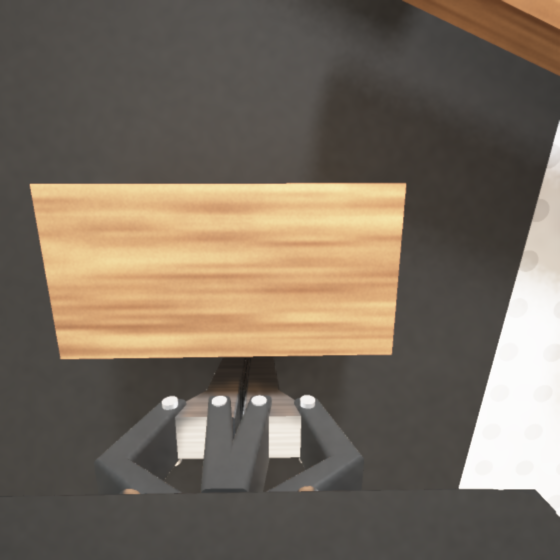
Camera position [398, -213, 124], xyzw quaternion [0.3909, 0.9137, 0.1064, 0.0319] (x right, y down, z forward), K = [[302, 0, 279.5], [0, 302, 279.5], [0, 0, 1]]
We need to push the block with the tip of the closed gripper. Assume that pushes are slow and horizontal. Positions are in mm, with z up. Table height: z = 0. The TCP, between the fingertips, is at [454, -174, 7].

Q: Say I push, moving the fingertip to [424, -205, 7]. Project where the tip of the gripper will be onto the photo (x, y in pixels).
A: [239, 274]

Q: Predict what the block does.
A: It slides along with almost no turn.

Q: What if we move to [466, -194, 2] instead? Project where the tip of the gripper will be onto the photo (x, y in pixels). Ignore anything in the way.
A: [196, 356]

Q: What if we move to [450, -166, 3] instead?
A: [268, 373]

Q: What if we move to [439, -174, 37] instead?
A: [272, 389]
